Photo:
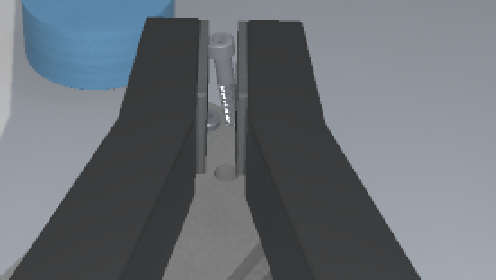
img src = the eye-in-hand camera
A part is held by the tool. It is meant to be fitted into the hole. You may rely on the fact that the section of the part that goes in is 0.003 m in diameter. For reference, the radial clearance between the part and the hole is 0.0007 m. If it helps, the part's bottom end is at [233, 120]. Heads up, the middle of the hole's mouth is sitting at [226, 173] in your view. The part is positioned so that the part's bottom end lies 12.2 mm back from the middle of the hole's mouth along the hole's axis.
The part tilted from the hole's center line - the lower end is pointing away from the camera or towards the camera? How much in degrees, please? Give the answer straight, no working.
towards, 2°
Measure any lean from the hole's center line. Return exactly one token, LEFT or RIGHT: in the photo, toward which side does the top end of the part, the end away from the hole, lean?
LEFT
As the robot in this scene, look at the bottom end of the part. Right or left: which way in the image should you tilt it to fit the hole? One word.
left
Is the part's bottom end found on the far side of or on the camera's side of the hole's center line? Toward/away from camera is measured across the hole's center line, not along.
camera's side
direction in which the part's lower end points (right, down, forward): [0.14, 0.90, 0.41]
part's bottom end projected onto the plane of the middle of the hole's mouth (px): [231, 176]
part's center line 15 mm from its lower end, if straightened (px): [235, 46]
